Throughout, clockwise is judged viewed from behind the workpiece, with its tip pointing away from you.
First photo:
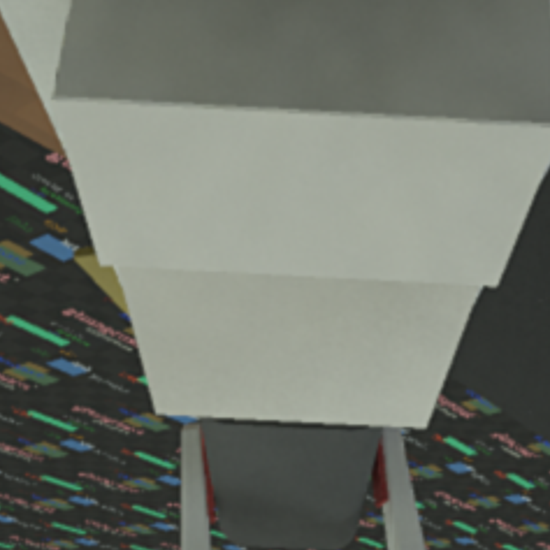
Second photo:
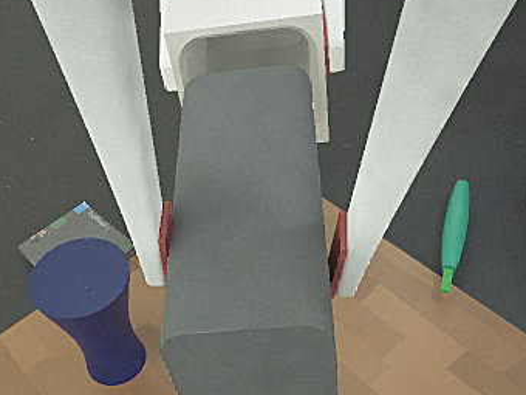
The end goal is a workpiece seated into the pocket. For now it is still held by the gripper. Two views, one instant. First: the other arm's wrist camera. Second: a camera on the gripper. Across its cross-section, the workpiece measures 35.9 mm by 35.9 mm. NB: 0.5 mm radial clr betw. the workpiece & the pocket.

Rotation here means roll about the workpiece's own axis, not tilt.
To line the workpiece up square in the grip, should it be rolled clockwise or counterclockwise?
clockwise
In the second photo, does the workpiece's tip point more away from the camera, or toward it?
away
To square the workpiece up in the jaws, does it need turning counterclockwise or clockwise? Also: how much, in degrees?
clockwise, 9°
